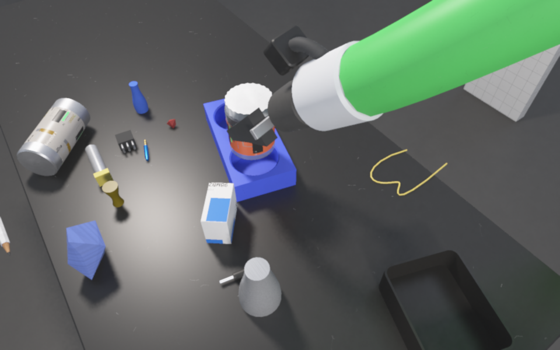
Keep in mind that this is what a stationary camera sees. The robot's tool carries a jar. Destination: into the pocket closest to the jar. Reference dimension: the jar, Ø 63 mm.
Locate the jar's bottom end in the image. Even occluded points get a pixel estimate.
[252, 144]
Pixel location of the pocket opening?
[254, 156]
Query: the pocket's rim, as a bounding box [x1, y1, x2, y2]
[230, 139, 278, 174]
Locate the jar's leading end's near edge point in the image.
[254, 159]
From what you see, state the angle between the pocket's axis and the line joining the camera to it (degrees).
43°
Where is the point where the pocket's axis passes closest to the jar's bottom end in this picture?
[253, 143]
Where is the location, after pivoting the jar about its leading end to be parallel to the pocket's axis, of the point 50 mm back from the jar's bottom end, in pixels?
[250, 117]
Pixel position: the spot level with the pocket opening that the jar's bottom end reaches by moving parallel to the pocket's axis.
[253, 157]
